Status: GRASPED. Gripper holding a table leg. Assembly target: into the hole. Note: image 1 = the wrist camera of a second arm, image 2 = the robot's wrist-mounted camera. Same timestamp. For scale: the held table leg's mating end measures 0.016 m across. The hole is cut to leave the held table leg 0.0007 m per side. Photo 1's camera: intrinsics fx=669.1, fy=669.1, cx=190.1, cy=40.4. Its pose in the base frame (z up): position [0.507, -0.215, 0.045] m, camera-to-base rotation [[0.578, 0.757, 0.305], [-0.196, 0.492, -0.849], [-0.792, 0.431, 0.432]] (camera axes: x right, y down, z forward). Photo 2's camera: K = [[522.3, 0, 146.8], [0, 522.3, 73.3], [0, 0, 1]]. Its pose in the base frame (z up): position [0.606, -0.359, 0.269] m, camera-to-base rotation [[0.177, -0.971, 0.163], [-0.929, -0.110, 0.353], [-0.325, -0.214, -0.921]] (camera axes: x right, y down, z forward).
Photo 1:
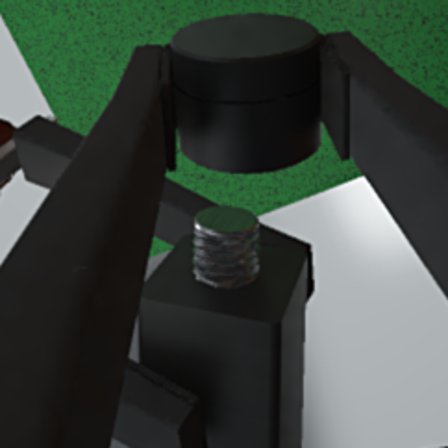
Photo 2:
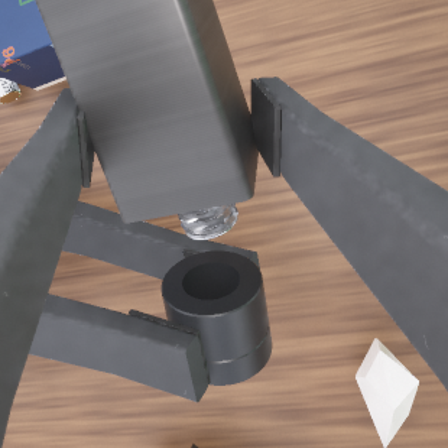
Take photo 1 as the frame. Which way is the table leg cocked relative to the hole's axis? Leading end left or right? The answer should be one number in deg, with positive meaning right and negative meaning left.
+4
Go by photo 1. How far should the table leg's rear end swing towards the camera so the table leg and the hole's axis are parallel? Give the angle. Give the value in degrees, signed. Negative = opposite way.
-9
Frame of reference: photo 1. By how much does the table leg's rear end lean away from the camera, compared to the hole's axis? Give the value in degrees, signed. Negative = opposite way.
-9
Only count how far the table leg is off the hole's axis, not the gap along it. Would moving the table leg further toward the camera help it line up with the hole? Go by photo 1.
Yes
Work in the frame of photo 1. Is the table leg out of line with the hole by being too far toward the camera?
No
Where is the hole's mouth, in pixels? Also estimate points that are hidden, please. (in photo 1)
[249, 139]
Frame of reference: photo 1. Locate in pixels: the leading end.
[226, 218]
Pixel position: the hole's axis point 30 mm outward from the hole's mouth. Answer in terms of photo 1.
[255, 257]
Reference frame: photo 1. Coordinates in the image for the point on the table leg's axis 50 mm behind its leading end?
[225, 407]
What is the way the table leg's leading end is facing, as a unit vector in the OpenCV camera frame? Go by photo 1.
[-0.01, -0.99, -0.17]
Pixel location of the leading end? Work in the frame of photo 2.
[211, 223]
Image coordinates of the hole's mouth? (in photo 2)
[210, 280]
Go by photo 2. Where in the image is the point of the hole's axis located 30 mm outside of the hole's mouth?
[195, 190]
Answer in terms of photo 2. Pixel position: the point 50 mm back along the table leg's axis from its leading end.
[149, 53]
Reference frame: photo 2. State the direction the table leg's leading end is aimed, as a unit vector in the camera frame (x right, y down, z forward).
[0.34, 0.92, 0.20]
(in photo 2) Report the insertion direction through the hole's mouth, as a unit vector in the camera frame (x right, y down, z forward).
[0.18, 0.95, 0.24]
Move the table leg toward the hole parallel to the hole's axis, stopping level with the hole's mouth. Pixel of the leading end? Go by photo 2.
[224, 298]
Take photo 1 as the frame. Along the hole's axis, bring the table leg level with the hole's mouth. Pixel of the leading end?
[220, 126]
